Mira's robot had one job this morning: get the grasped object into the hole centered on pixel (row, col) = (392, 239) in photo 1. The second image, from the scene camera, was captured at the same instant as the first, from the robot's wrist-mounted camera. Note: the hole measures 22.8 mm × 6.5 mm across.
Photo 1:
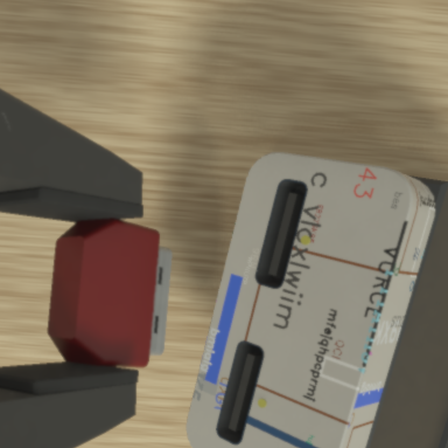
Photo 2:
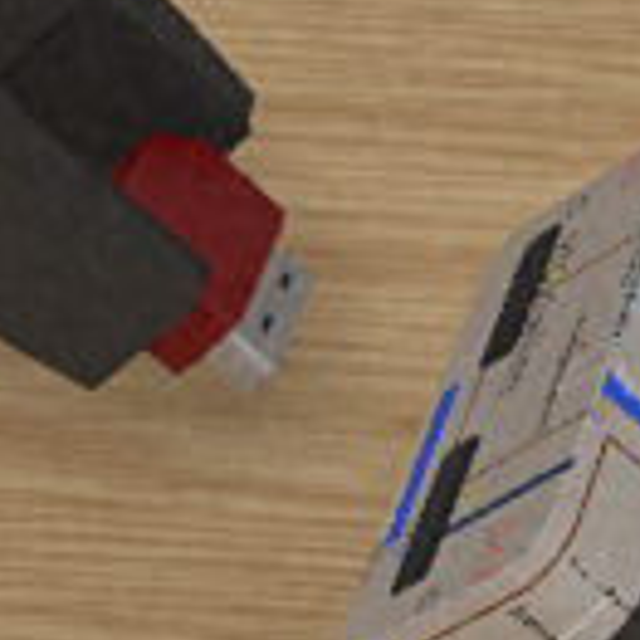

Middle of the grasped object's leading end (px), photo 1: [157, 301]
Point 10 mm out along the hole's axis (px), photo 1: [214, 397]
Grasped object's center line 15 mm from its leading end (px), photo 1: [107, 293]
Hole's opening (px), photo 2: [436, 513]
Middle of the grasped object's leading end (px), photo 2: [280, 335]
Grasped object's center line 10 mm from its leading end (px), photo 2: [217, 279]
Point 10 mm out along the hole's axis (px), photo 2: [372, 460]
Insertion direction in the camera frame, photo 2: [0.71, 0.60, 0.38]
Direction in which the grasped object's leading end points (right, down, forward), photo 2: [0.71, 0.64, 0.30]
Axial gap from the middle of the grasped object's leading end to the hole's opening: 21.0 mm
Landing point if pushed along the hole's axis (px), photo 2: [411, 444]
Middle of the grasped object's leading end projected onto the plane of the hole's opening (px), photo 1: [213, 302]
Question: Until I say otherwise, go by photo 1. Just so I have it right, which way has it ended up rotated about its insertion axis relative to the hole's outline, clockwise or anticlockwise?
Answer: Anticlockwise
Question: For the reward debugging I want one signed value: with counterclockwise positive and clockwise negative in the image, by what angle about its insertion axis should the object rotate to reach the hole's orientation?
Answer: -14°
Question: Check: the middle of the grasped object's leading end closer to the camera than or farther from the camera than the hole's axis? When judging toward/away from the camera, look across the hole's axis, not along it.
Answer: Farther
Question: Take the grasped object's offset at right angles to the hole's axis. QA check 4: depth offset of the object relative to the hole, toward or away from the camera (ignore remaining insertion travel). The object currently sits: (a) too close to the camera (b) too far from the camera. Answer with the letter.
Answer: b
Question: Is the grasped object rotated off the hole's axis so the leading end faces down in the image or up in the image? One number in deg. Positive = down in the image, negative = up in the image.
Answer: 5
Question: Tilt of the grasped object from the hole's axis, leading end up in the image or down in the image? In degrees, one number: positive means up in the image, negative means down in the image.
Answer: -5
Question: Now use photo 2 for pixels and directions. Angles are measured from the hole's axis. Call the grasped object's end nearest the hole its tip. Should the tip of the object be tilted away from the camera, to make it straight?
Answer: Yes
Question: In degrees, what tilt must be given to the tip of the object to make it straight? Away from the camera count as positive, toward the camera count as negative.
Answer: +5°
